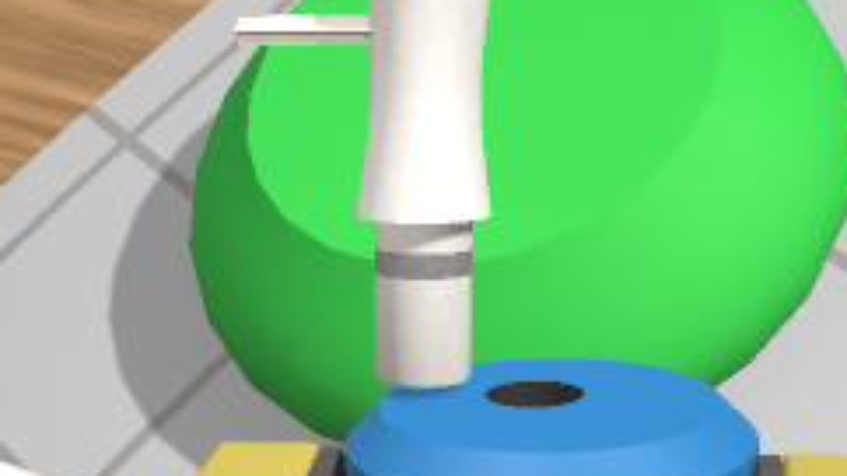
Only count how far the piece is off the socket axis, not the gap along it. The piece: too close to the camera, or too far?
Too far
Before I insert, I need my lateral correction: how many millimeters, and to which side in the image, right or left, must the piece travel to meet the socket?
7.9 mm, right
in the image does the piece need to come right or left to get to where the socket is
right
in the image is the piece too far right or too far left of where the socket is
too far left
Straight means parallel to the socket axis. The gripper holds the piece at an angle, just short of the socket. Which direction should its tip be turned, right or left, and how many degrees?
Right, 2 degrees
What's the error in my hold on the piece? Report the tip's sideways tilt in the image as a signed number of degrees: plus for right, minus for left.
-2°
